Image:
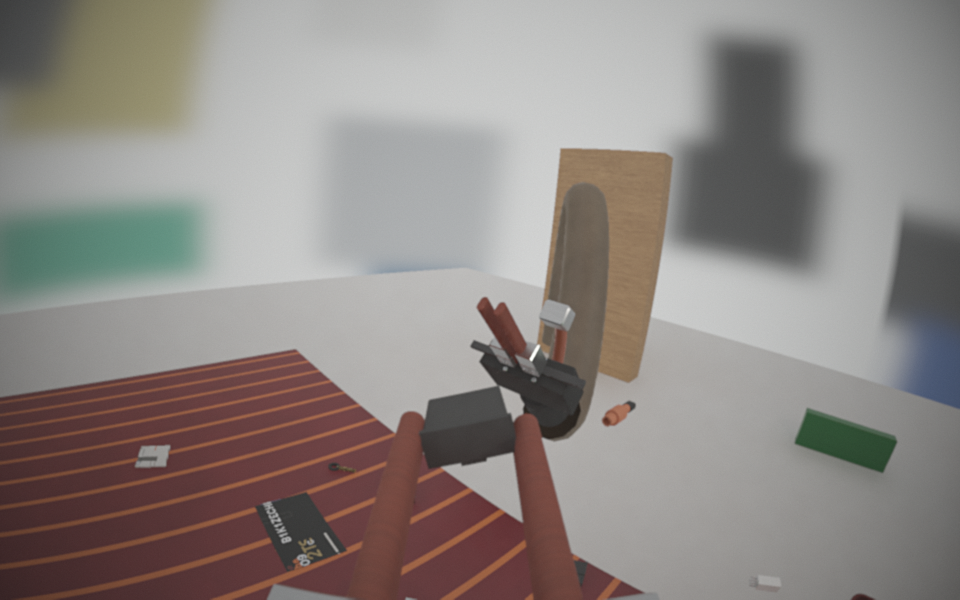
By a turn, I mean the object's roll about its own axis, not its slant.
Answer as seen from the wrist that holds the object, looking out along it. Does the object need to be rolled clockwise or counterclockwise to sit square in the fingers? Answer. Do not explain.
clockwise
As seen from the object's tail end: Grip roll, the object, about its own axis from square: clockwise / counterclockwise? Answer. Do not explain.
counterclockwise
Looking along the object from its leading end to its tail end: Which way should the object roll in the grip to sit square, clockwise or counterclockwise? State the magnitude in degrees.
counterclockwise, 13 deg
